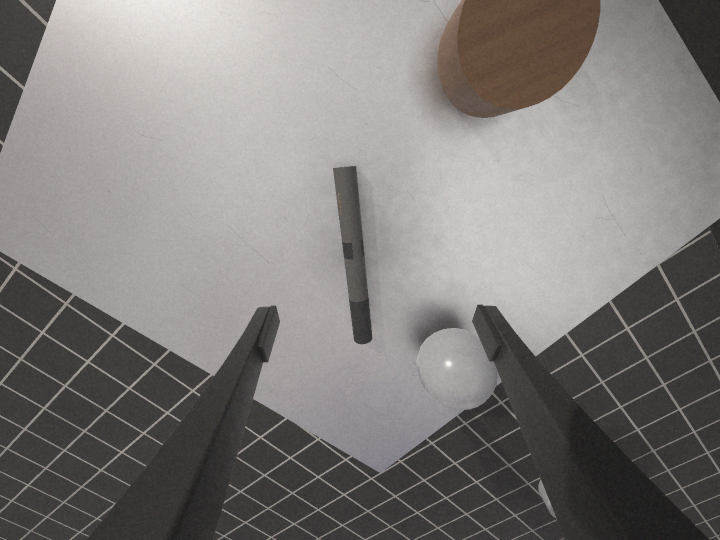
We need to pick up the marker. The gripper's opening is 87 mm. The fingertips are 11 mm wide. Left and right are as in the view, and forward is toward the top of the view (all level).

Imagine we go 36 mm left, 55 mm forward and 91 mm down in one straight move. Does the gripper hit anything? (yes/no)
no
